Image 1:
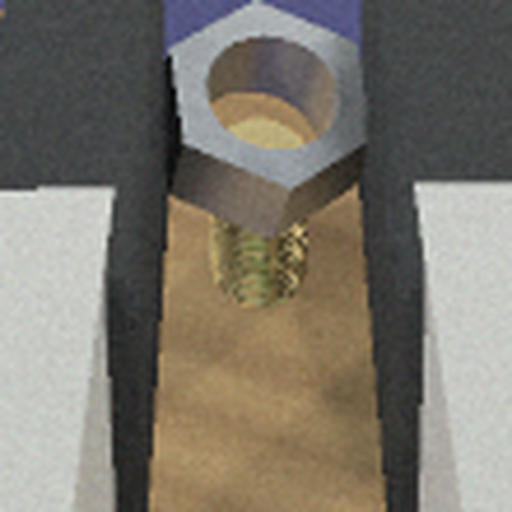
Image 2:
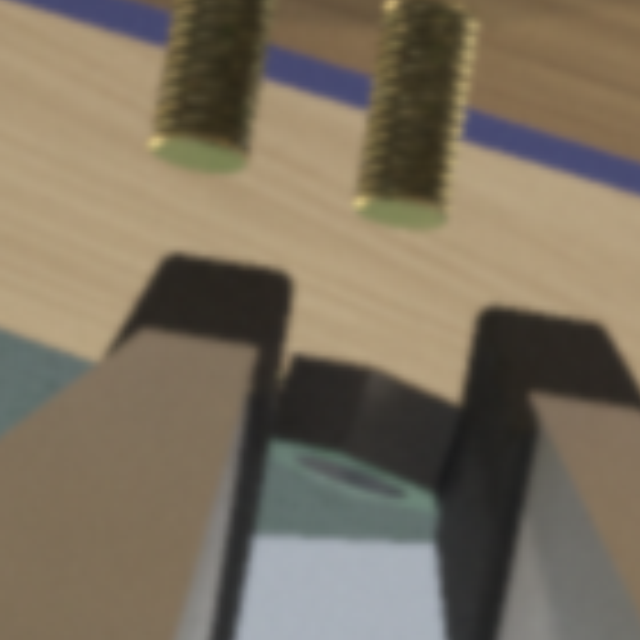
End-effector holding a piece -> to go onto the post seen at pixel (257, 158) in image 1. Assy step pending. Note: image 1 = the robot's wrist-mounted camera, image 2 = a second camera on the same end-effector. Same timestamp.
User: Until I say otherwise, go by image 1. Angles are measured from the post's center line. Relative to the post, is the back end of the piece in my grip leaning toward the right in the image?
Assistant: Yes
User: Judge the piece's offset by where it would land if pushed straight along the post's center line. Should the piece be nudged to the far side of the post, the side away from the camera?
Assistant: Yes
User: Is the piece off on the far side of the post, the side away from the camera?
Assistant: No
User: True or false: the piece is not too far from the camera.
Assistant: True
